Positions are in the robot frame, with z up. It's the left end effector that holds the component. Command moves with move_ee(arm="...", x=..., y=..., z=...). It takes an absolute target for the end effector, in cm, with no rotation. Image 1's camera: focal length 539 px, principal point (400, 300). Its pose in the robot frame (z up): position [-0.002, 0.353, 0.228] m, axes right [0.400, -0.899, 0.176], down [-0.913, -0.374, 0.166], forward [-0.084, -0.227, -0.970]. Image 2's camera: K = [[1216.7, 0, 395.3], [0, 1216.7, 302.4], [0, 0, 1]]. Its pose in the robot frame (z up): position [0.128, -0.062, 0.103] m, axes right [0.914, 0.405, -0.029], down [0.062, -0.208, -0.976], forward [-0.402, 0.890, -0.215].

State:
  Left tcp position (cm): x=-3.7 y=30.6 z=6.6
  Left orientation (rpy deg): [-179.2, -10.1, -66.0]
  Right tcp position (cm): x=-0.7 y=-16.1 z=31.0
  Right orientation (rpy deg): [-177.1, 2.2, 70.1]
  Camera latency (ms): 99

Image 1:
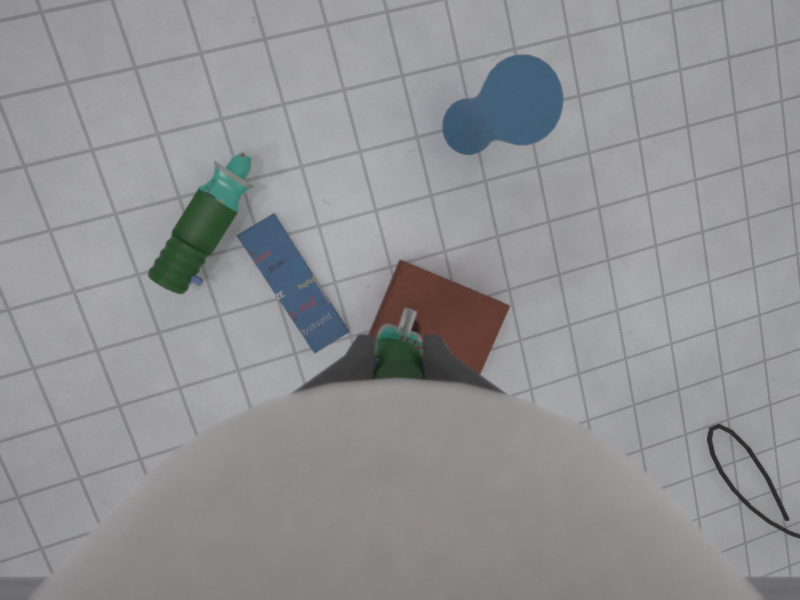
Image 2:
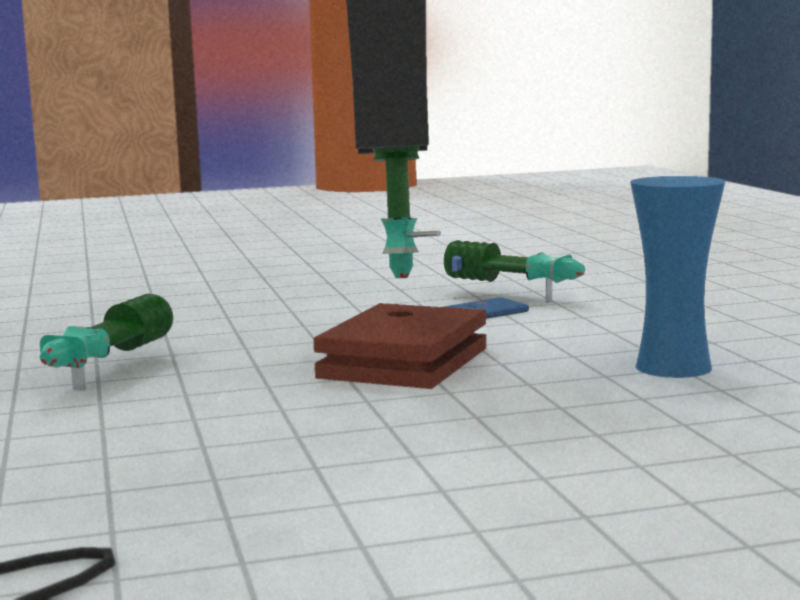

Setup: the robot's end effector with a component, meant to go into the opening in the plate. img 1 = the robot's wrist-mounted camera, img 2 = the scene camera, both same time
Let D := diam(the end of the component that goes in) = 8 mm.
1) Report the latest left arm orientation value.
[-179.2, -10.1, -66.0]
